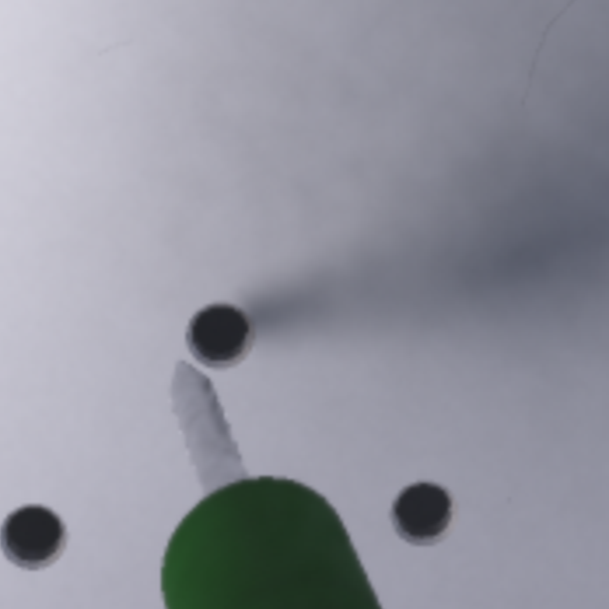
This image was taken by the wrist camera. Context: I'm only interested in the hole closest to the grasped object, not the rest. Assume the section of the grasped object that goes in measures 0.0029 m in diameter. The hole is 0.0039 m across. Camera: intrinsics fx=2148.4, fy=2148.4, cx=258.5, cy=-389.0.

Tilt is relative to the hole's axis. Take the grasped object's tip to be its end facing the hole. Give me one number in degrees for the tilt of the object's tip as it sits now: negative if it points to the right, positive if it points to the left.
+10.1°
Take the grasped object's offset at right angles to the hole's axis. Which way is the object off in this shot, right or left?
It's off to the left.
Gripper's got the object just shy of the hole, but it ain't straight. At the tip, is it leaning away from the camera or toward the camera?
Toward
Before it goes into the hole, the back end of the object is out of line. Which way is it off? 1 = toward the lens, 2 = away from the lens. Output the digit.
2
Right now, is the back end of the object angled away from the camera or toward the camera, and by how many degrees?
Away from the camera, 2.7 degrees
